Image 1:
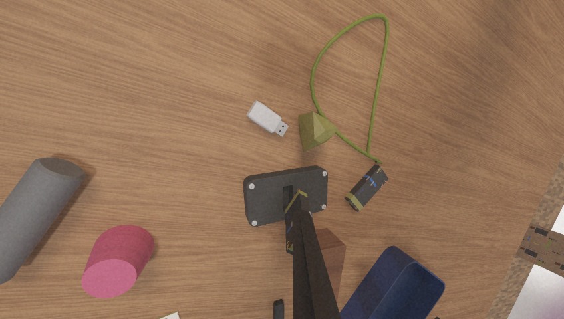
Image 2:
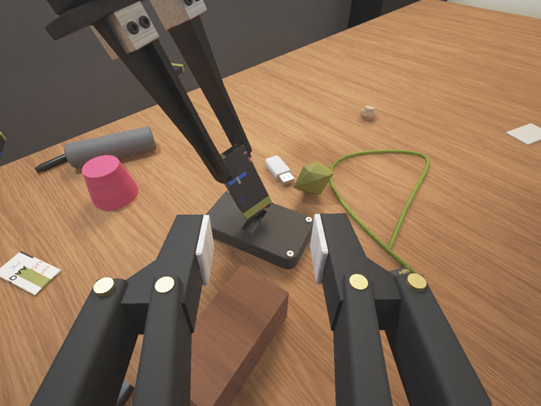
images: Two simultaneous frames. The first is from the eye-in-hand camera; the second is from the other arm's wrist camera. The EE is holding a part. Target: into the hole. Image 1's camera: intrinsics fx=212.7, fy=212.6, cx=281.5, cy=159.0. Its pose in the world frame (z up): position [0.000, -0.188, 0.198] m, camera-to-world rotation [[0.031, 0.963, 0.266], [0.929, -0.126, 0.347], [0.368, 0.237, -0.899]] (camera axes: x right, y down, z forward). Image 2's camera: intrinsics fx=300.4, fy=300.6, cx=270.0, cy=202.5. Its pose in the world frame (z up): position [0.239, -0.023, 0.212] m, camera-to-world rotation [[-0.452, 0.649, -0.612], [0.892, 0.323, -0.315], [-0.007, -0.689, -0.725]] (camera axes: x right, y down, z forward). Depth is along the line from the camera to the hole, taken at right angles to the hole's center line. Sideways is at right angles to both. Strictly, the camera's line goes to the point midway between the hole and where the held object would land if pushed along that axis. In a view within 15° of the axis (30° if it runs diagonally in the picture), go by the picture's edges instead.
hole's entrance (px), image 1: (287, 198)
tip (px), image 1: (295, 200)
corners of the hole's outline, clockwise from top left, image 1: (282, 186), (292, 185), (293, 209), (283, 211)
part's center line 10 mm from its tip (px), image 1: (296, 206)
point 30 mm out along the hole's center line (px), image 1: (301, 211)
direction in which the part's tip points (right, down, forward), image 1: [0.00, -0.32, 0.95]
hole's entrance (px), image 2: (254, 219)
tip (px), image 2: (258, 210)
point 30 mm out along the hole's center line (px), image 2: (252, 195)
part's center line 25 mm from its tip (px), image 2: (246, 188)
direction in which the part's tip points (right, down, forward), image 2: [0.36, 0.72, 0.59]
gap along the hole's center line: 11.6 mm
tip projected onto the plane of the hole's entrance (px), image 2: (258, 219)
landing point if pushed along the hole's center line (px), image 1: (290, 196)

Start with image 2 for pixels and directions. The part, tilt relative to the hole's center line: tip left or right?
right

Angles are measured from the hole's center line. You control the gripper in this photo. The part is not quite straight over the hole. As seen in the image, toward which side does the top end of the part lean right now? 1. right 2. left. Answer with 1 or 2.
2

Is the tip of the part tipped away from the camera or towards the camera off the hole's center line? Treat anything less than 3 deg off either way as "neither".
towards

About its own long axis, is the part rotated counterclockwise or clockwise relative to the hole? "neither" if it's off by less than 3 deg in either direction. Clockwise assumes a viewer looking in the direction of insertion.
clockwise

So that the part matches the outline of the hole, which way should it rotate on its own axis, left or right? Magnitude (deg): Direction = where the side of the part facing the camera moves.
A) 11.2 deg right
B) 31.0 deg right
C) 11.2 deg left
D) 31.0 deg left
B

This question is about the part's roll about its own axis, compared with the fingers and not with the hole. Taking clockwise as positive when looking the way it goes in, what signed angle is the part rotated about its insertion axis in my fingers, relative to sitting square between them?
31.0°

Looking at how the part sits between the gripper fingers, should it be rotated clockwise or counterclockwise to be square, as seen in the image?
Counterclockwise

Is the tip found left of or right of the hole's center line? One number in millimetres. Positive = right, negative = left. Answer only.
3.8

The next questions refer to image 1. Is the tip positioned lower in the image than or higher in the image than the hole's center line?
higher

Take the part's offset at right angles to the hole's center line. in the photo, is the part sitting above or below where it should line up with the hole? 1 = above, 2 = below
1
